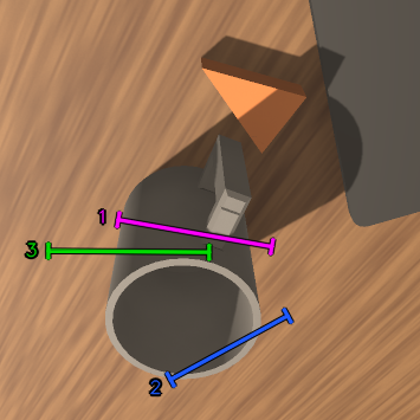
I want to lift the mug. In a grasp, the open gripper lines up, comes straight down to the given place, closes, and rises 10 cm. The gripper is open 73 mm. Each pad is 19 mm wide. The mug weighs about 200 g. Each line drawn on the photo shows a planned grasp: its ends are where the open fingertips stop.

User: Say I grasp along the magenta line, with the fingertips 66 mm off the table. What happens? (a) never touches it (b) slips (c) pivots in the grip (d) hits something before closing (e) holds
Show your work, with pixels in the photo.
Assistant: Open fingertips: (118, 219) and (271, 246)
Way in: clear.
The fingers overlap it by 27 mm from their tips.
Width at the pads: 54 mm
Once gripped, the pads press on it head-on.
Weight: about 200 g
Center of mass: (187, 252), 25 mm horizontally from the middle of where it's gripped
The pads can hold that.
Answer: e
